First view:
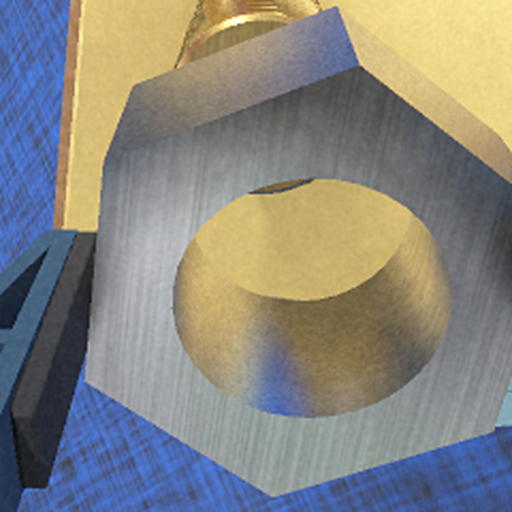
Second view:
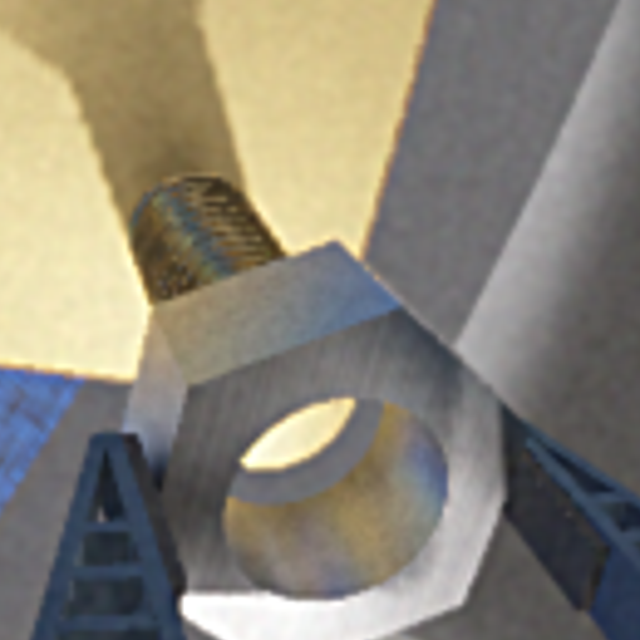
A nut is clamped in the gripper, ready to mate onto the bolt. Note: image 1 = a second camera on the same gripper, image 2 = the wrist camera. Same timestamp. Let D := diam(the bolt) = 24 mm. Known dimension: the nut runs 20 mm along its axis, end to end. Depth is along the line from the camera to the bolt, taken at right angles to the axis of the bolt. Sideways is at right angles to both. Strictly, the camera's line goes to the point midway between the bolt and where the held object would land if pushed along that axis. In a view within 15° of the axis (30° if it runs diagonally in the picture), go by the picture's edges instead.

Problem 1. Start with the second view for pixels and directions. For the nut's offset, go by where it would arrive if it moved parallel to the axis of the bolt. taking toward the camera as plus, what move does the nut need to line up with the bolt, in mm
-7.8 mm

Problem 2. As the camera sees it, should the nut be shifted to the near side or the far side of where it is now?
the far side

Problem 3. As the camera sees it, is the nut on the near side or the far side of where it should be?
the near side

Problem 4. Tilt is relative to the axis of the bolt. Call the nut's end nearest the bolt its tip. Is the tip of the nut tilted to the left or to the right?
The tip is tilted to the left.

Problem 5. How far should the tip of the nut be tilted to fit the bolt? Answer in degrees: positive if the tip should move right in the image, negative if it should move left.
+2°

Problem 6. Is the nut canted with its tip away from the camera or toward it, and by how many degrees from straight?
Tip away from the camera, 4°
